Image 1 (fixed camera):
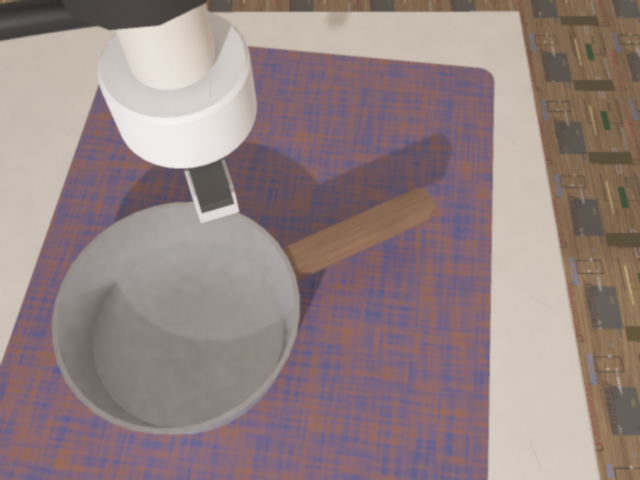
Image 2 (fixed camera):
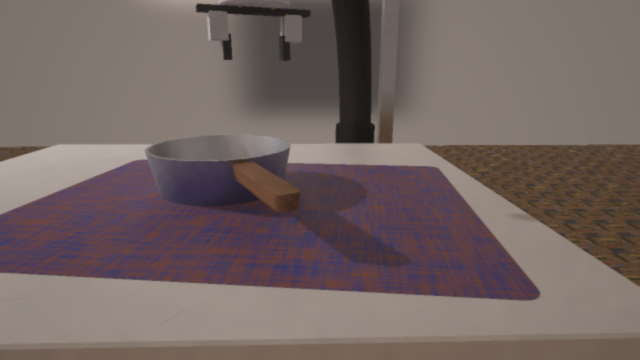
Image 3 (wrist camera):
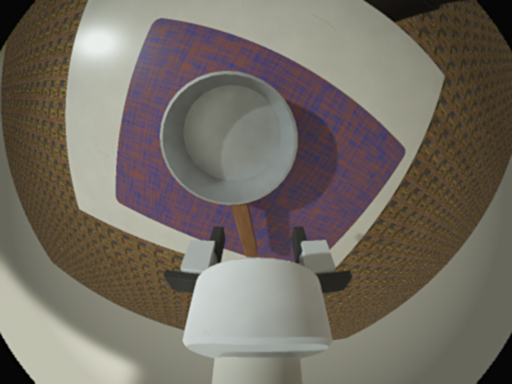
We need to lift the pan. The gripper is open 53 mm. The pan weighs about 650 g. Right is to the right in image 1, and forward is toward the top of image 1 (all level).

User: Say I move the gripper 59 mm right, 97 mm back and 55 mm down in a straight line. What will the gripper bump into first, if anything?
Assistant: Nothing
